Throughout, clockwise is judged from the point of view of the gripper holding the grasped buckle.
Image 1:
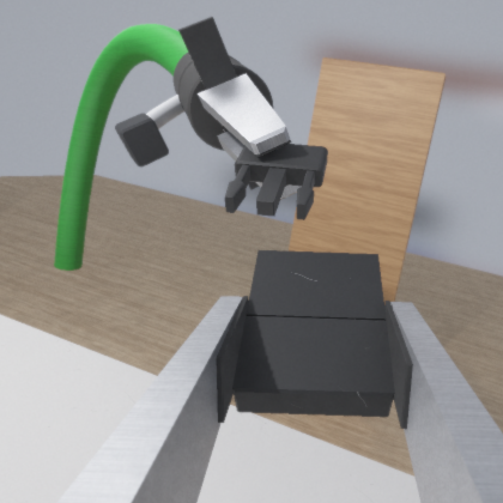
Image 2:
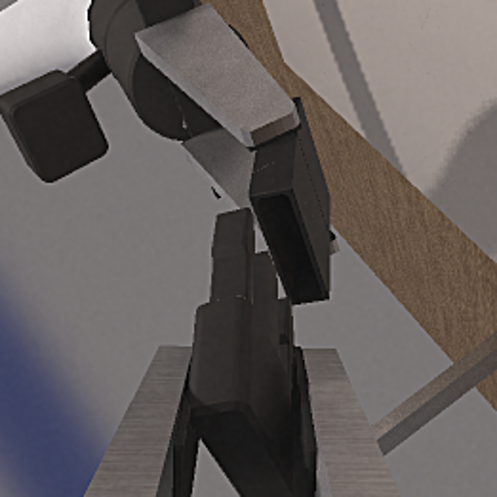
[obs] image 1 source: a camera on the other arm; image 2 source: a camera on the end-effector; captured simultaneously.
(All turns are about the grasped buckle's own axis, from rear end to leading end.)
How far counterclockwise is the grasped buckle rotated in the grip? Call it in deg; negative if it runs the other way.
+18.9
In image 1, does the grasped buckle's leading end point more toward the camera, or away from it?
toward
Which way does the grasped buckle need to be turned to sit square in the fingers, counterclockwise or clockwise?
clockwise
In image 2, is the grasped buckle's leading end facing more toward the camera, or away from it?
away
